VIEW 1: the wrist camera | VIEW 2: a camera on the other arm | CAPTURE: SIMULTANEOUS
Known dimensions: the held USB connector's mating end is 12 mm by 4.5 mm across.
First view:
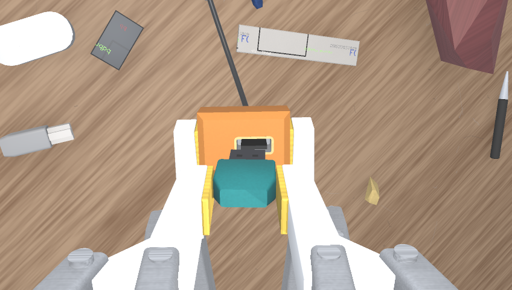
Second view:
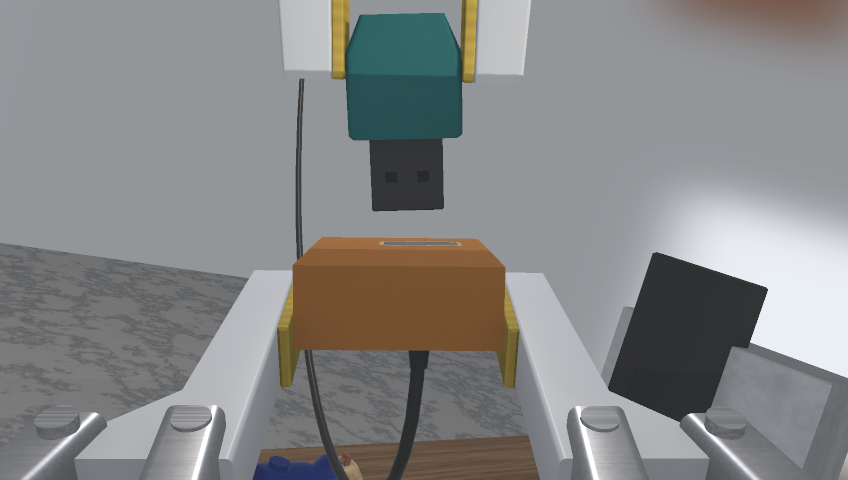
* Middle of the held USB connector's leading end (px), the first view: (248, 155)
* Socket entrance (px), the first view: (254, 145)
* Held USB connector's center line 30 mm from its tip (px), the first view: (243, 196)
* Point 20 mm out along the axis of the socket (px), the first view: (254, 160)
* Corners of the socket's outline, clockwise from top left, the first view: (236, 139), (271, 138), (271, 152), (236, 152)
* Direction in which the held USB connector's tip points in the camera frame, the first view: [0.02, -0.37, 0.93]
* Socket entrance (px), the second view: (420, 243)
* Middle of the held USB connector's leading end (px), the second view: (408, 208)
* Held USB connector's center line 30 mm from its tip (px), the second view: (402, 23)
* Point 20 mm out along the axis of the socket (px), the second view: (422, 127)
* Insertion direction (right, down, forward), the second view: [-0.02, 0.99, 0.11]
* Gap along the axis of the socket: 6 mm
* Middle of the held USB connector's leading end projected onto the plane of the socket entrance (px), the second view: (407, 244)
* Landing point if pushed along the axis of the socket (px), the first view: (248, 150)

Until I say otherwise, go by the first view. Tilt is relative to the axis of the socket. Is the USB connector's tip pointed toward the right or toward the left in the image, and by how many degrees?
Toward the right, 2°

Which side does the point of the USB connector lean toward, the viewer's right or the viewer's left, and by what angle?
The viewer's right, 2°

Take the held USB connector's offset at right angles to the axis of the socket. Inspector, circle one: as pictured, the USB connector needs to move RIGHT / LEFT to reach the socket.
Right

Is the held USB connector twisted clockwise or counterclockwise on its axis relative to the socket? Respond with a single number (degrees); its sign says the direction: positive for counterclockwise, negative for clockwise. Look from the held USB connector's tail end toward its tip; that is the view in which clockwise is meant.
-1

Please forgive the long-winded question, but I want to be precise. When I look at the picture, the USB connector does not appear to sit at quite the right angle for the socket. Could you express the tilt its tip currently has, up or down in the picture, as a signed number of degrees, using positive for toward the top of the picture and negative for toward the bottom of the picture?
+8°

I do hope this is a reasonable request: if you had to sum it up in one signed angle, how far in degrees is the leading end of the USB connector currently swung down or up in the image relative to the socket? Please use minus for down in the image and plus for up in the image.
+8°

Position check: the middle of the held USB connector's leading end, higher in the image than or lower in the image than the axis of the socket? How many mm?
Lower, 2 mm

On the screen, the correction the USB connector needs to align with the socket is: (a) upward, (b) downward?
(a) upward

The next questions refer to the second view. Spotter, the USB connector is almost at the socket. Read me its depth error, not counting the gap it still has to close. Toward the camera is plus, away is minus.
+2 mm

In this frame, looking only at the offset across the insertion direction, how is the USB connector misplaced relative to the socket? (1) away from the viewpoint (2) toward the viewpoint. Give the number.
2

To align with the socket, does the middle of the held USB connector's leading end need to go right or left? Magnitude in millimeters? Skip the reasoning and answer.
Right, 2 mm

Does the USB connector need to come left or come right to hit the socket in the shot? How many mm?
Right, 2 mm
